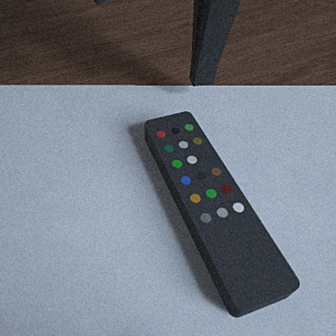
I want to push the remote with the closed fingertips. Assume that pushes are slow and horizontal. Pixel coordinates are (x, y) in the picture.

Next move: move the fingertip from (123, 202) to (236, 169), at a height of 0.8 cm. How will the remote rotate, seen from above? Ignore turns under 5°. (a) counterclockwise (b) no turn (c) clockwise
c
